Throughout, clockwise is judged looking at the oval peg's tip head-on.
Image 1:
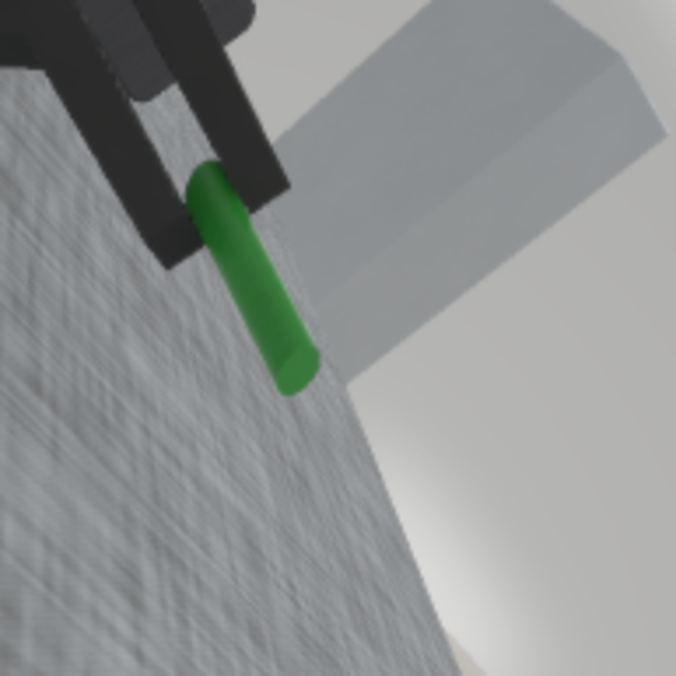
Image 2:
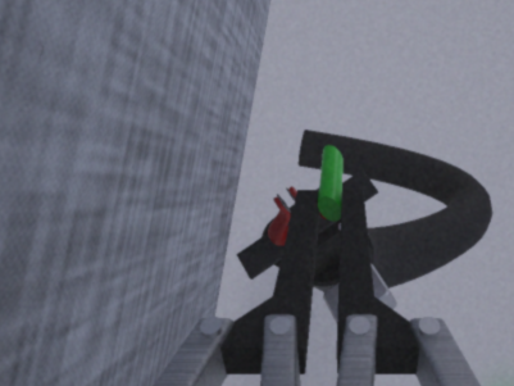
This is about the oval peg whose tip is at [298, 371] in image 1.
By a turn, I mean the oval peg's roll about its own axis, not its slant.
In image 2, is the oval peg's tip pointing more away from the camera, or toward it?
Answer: Away

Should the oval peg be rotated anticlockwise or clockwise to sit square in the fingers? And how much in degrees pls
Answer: Anticlockwise, 30°
